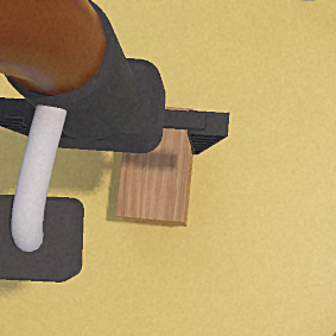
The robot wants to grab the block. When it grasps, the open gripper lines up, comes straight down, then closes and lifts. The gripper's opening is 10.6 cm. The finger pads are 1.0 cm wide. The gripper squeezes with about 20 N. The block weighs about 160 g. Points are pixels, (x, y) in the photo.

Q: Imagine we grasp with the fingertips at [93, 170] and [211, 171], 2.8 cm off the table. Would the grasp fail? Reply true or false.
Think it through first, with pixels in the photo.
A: Way in: clear.
The fingers overlap it by 1.8 cm from their tips.
Width at the pads: 6.0 cm
Once gripped, the pads press on it about 5° from head-on.
Weight: about 160 g
Center of mass: [158, 166], 0.5 cm horizontally from the middle of where it's gripped
The pads can hold that.
Answer: false
